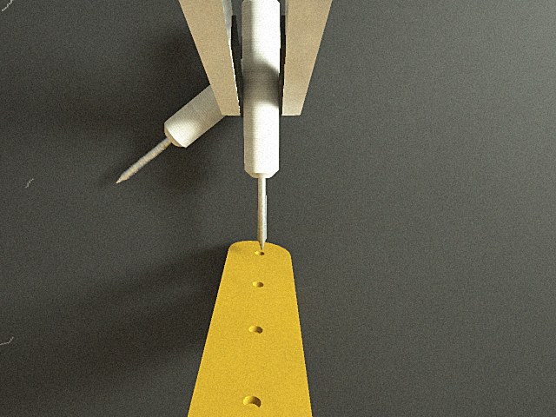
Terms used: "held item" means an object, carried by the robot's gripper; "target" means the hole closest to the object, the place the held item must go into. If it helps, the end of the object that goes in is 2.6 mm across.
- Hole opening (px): [259, 253]
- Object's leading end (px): [261, 250]
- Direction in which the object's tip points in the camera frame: [0.00, 0.96, 0.27]
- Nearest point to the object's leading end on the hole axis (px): [260, 245]
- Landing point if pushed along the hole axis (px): [260, 258]

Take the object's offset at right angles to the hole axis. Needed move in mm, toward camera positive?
-4.1 mm

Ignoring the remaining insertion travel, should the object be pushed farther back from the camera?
Yes.

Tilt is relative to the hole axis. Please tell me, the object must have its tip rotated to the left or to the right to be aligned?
To the left.

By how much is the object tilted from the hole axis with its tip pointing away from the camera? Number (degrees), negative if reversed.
0.4
